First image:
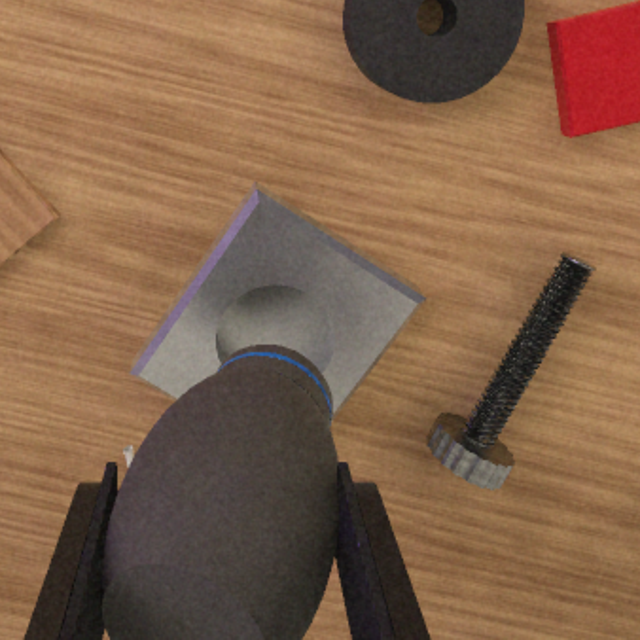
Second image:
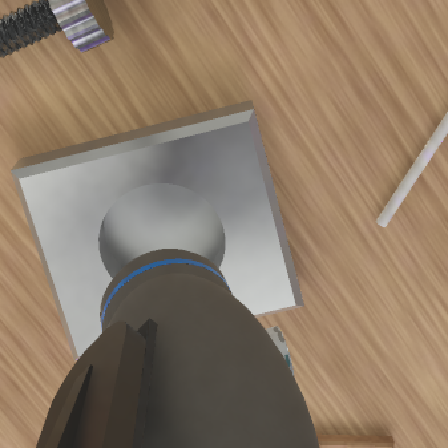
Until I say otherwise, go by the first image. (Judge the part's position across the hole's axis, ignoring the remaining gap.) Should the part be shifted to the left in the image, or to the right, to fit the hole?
It should be shifted to the right.
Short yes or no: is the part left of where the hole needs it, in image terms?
Yes
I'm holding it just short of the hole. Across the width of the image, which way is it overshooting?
To the left.
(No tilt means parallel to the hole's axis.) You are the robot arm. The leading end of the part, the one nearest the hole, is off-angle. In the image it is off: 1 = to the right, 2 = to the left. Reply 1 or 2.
1
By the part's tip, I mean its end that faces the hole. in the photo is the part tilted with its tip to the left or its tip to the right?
right
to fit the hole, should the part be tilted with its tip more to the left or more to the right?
left
